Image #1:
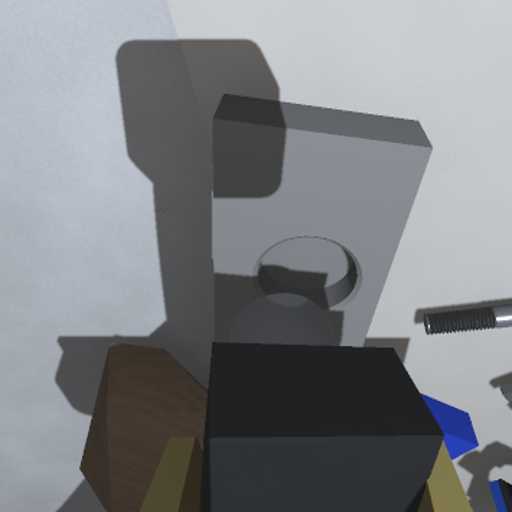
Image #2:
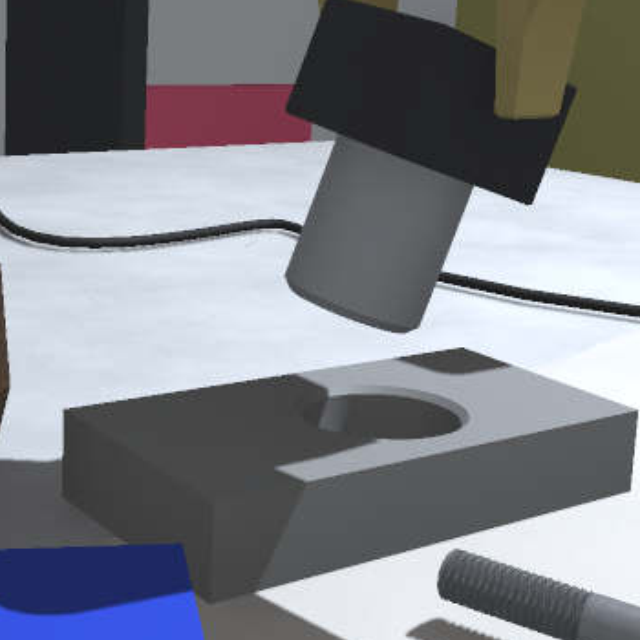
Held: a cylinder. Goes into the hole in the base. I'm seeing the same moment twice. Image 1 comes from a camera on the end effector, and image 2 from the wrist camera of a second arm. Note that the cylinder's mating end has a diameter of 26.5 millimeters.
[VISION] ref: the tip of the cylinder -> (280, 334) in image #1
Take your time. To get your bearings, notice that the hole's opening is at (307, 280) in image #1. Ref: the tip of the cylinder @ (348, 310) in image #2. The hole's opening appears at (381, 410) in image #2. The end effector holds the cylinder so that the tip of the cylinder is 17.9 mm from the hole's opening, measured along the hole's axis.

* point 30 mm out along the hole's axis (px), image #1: (307, 365)
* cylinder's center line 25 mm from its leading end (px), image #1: (291, 399)
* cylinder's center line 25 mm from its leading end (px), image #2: (397, 182)
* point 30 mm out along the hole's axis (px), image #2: (392, 250)
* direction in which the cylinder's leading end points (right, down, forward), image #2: [-0.36, 0.93, 0.08]
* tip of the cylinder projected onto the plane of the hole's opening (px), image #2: (342, 403)
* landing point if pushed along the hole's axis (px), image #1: (283, 287)
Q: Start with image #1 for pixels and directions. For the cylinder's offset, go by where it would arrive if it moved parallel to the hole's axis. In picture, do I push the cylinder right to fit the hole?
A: Yes
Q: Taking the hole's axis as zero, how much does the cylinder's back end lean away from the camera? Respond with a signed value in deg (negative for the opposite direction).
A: -17
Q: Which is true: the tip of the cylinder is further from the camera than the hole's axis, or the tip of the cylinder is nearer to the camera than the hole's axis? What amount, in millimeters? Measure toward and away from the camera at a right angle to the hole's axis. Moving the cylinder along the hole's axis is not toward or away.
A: 3 mm further
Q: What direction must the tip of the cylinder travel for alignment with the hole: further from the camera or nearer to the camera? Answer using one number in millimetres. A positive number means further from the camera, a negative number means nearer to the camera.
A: -3
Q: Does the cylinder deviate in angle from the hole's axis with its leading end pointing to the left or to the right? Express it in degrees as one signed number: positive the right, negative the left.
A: -8
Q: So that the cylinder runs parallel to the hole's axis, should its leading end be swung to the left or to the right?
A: right
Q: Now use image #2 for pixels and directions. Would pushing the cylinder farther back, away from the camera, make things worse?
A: Yes
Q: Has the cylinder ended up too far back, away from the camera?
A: Yes
